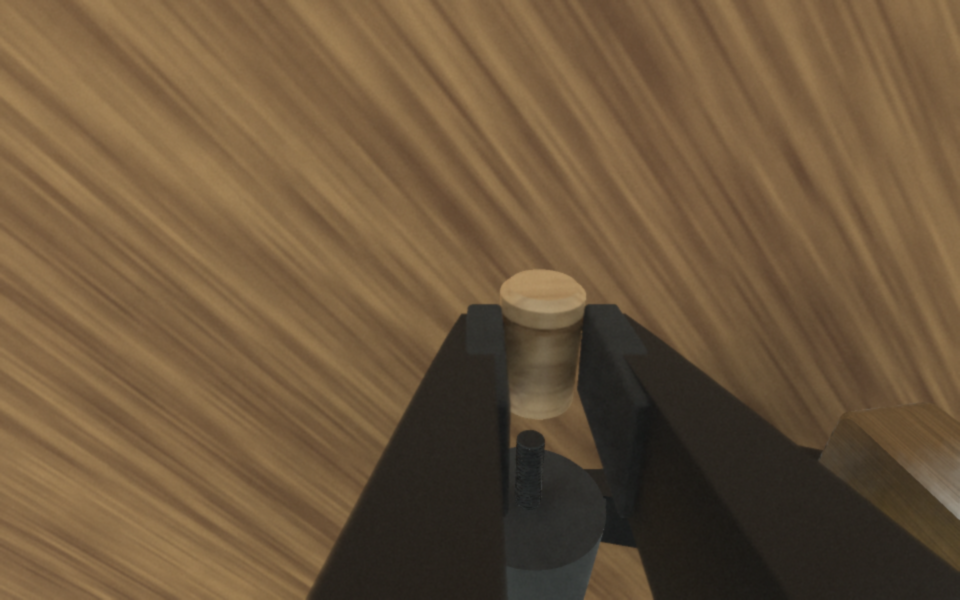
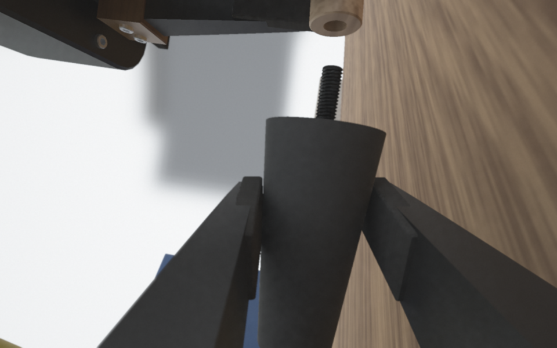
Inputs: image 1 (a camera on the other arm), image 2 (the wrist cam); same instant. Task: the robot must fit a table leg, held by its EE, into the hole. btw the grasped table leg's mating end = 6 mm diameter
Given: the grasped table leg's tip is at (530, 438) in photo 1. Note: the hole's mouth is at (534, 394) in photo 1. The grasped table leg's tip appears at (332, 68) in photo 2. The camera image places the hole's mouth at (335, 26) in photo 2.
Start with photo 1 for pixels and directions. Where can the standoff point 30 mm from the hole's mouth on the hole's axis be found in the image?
(525, 499)
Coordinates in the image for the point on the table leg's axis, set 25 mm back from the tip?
(526, 525)
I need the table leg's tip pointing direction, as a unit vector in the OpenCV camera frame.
[0.00, -0.91, -0.41]
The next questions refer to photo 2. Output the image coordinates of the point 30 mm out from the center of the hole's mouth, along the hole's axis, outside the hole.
(327, 133)
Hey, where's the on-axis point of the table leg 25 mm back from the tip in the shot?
(320, 156)
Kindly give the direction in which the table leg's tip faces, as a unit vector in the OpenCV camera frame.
[0.13, -0.99, -0.05]
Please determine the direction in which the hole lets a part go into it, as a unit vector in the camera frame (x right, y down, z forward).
[0.06, -1.00, -0.06]
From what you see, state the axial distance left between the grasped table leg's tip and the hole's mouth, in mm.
11.6
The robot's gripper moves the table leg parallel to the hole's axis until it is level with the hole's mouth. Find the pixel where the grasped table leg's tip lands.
(335, 26)
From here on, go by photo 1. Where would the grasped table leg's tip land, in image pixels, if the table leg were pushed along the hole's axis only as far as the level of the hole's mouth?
(534, 394)
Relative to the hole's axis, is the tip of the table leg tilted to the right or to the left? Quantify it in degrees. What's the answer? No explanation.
1.4° left
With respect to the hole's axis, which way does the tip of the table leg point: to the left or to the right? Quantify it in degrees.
1.4° left
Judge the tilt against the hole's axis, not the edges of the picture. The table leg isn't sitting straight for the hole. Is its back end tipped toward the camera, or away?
Toward
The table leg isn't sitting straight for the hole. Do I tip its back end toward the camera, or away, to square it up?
Away
